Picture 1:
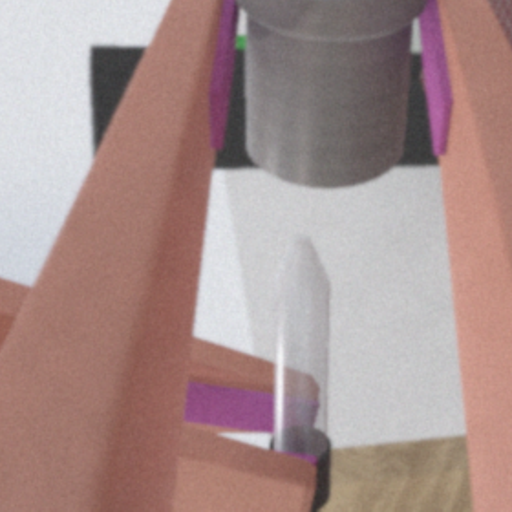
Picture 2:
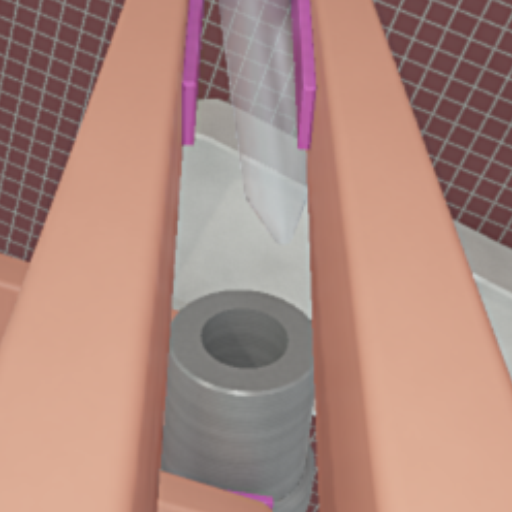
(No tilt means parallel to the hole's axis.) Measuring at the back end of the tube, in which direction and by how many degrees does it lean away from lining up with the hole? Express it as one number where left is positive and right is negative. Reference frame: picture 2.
+11°

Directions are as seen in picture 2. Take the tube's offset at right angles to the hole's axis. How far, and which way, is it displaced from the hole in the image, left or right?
3.7 mm right

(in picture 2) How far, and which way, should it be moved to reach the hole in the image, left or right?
3.7 mm left

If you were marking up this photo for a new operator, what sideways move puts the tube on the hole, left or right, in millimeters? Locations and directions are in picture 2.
Left, 3.7 mm

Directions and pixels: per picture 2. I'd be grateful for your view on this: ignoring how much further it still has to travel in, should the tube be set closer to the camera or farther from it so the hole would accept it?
farther
